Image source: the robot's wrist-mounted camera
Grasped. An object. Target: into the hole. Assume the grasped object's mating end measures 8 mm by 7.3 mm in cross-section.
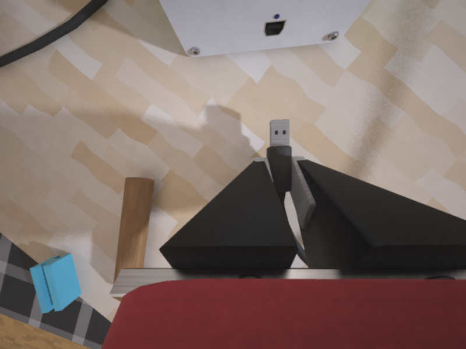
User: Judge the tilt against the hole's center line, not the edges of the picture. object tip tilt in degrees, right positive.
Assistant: 2

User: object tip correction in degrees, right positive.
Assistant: -2

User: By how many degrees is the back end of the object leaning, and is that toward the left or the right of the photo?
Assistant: 2°, toward the left.
